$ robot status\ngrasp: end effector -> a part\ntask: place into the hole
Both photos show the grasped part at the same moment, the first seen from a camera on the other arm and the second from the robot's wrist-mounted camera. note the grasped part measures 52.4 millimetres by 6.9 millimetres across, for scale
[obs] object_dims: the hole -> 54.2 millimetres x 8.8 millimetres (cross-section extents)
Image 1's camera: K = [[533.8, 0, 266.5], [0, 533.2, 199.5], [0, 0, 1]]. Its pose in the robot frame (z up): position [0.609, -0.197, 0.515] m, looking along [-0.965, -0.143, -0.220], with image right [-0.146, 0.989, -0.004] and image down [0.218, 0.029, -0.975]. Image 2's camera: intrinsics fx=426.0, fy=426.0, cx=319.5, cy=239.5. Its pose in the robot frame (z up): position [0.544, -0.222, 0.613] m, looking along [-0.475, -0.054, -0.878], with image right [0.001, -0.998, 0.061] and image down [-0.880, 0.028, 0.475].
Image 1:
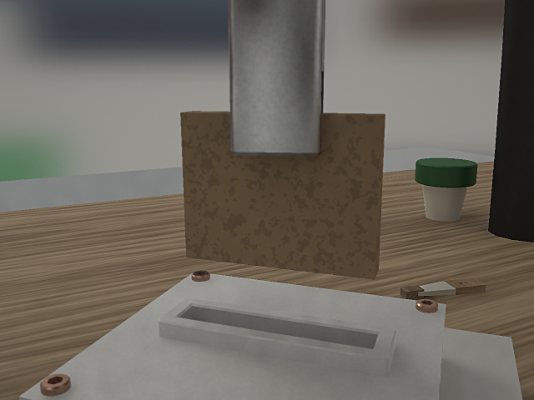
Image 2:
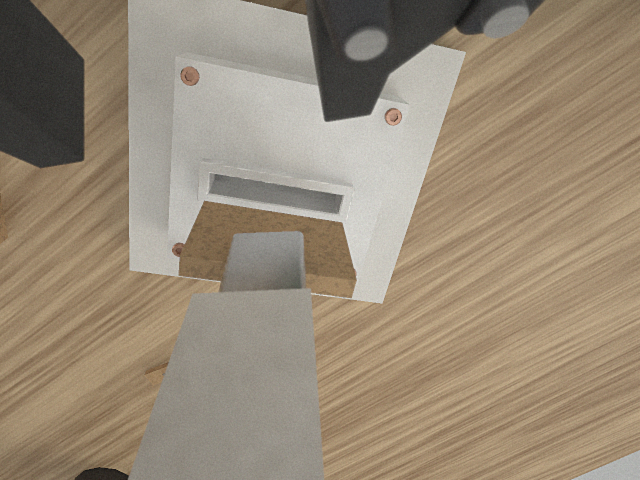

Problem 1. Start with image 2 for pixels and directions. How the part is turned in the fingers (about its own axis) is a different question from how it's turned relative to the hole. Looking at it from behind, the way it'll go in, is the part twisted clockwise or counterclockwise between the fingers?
clockwise
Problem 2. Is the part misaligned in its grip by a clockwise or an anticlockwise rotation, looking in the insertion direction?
Clockwise
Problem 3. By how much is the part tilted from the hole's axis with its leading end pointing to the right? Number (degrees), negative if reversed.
0
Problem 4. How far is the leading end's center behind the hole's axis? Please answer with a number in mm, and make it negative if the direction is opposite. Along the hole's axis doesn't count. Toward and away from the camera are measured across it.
4
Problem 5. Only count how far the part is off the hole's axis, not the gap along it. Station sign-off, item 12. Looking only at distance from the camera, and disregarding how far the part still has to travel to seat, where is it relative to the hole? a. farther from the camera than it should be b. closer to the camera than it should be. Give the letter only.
a
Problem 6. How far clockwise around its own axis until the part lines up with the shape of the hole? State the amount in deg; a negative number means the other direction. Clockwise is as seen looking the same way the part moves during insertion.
0
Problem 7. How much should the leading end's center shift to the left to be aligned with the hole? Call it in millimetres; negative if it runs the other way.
0
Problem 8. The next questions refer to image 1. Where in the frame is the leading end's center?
(278, 264)
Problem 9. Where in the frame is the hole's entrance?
(274, 324)
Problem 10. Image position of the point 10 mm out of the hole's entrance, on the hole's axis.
(274, 289)
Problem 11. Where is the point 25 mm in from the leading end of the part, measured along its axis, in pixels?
(278, 172)
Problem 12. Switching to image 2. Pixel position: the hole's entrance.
(276, 194)
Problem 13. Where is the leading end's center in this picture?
(273, 219)
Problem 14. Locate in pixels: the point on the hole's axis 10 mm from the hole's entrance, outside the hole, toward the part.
(275, 204)
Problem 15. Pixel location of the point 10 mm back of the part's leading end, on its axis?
(272, 231)
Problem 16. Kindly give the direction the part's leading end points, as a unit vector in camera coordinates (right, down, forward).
[-0.06, -0.48, 0.88]
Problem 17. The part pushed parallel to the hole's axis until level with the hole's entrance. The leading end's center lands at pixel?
(275, 203)
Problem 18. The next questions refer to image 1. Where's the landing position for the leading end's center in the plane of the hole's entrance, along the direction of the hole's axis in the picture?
(278, 318)
